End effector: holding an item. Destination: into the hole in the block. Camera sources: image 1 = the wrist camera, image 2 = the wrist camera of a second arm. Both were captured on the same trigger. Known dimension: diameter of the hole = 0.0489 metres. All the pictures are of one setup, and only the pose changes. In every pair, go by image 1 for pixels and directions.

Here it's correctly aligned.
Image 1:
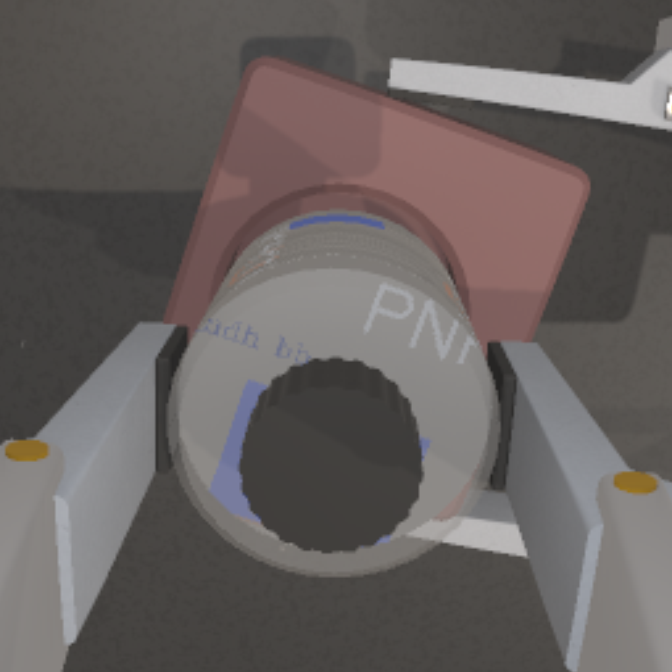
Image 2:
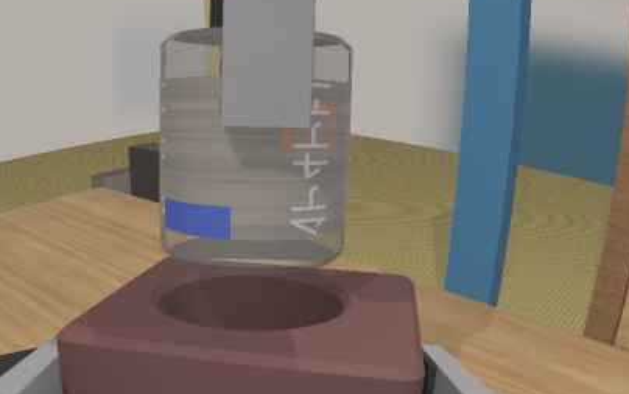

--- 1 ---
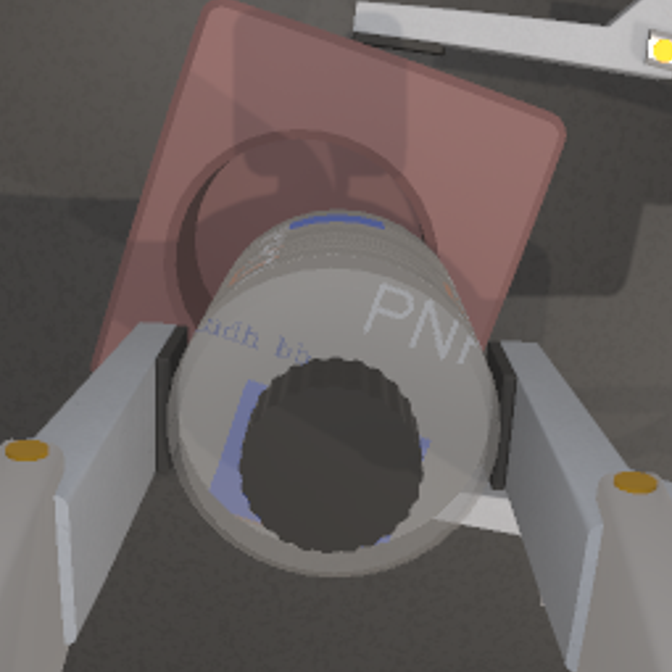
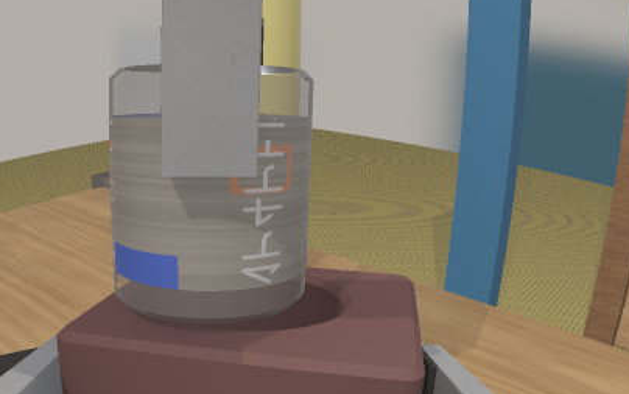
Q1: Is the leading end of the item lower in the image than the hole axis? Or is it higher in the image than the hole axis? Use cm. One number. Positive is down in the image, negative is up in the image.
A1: 1.13
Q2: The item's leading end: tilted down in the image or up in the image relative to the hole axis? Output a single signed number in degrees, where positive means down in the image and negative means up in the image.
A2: 0.0
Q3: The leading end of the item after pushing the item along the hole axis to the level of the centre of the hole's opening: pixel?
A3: (339,325)
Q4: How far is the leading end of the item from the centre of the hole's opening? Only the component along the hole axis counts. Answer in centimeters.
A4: 0.32 cm

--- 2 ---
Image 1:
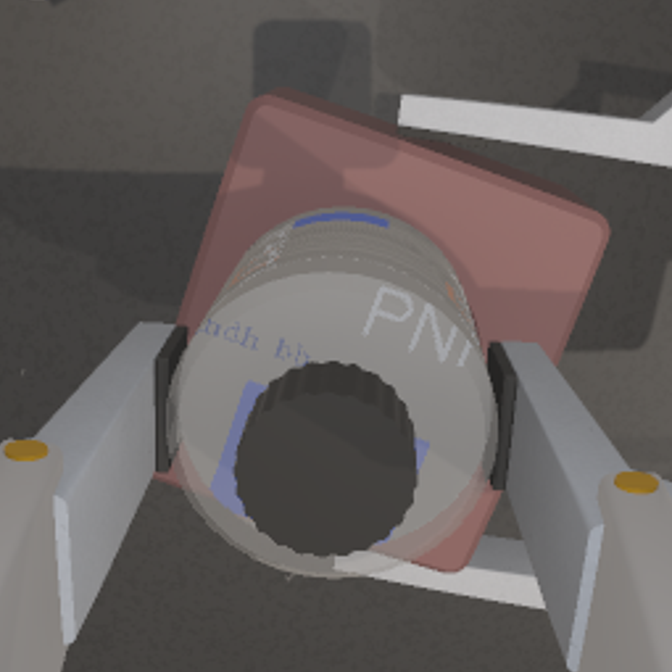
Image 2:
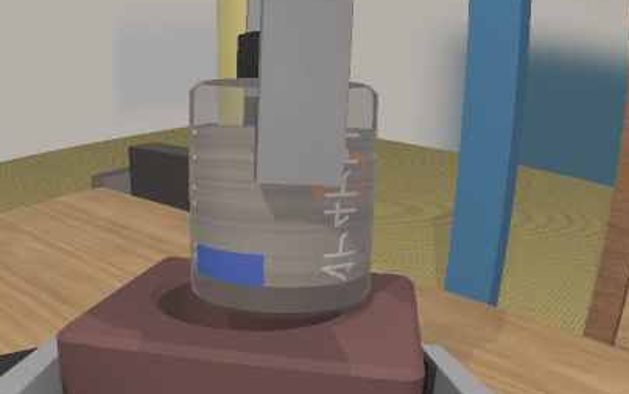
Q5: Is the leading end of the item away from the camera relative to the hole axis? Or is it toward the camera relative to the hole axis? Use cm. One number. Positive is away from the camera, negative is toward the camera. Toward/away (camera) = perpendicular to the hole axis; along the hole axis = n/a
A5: -0.77
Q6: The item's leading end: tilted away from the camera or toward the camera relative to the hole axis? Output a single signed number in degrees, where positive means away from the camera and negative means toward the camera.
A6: -0.7
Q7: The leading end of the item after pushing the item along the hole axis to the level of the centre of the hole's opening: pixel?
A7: (344,326)
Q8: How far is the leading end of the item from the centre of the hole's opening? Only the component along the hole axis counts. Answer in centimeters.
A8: 0.06 cm

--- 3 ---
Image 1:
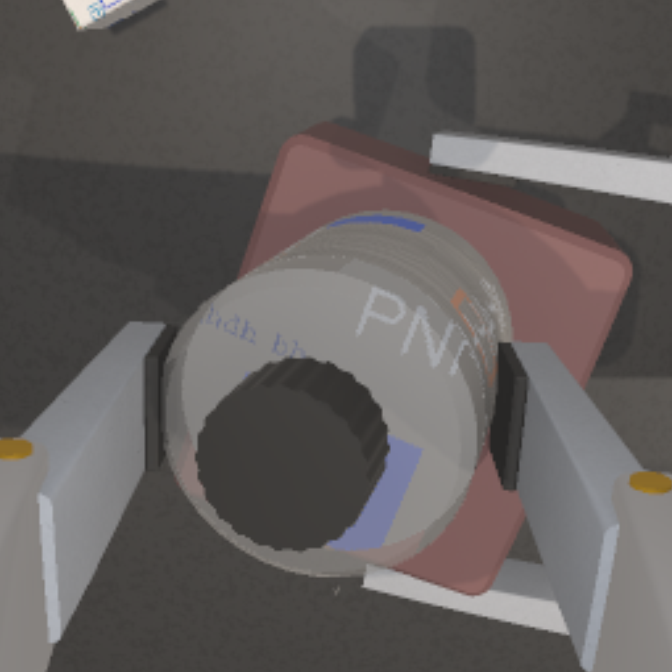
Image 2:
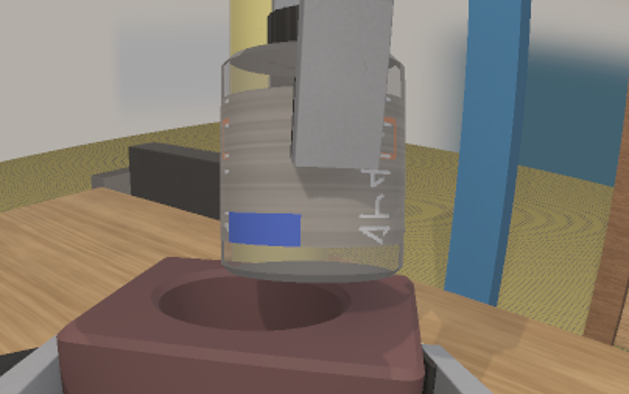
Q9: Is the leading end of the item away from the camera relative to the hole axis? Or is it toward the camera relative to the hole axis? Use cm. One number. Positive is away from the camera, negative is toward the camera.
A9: -1.56
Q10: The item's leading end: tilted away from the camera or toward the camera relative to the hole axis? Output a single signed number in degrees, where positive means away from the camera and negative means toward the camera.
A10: -2.0
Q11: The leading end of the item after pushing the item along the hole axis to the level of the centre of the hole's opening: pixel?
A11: (392,320)
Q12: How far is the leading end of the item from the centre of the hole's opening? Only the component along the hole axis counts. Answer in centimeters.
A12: 0.74 cm

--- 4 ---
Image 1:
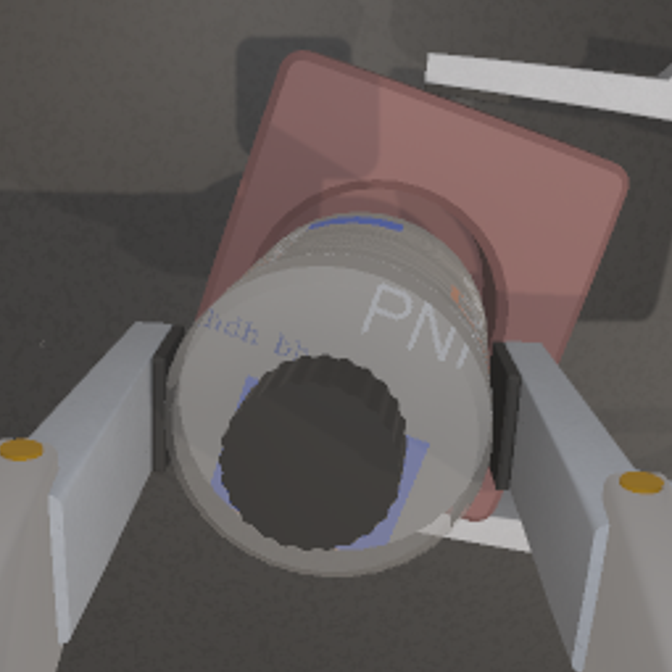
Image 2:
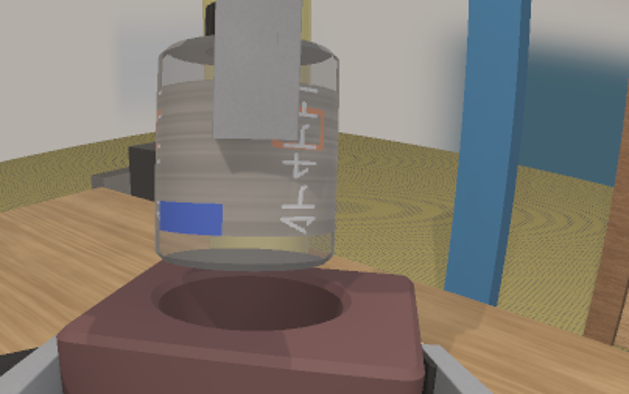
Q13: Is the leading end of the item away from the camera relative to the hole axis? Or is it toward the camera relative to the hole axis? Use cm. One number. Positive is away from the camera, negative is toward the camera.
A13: 0.15
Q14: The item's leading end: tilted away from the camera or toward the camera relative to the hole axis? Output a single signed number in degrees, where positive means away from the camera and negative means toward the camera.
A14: 1.2
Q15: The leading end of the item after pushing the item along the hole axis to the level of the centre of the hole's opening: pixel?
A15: (362,320)
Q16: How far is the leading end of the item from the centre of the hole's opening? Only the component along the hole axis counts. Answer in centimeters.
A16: 0.91 cm
